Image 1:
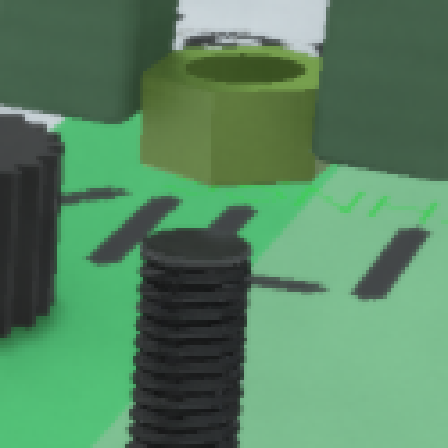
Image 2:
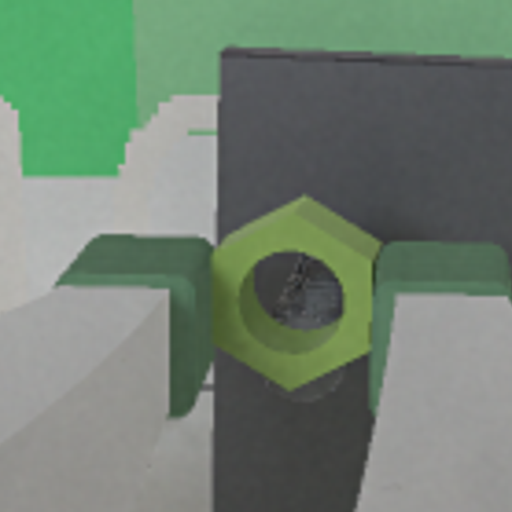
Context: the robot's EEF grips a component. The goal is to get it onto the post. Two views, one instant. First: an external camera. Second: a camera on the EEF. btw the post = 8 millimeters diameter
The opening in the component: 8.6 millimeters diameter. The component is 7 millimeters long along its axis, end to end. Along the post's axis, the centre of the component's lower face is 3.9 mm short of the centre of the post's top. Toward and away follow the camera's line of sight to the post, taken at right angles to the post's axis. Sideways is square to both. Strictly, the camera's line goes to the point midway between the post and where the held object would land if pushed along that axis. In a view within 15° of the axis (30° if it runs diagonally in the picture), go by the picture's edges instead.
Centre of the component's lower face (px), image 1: (243, 160)
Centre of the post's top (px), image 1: (196, 243)
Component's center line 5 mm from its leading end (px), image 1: (245, 93)
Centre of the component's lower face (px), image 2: (304, 280)
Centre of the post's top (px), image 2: (301, 359)
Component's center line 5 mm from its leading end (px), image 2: (295, 296)
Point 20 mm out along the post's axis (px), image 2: (271, 435)
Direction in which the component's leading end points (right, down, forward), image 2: [0.05, -0.17, 0.98]
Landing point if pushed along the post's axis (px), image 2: (309, 269)
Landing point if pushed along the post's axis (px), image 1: (239, 213)
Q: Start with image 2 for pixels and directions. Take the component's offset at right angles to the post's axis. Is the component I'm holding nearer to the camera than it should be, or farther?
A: It's nearer than it should be.
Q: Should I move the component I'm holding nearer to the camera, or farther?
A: I should move it farther.
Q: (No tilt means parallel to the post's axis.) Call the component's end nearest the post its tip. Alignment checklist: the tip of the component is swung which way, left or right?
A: right
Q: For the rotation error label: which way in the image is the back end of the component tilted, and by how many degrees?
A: Left, 2°
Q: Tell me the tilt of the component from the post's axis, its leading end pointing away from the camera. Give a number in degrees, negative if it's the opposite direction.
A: -1
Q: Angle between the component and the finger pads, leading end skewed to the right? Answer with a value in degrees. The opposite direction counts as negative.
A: +4
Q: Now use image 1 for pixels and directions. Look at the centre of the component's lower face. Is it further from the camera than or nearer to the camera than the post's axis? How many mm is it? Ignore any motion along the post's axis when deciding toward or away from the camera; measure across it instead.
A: 7.5 mm further
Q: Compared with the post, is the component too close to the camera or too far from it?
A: Too far
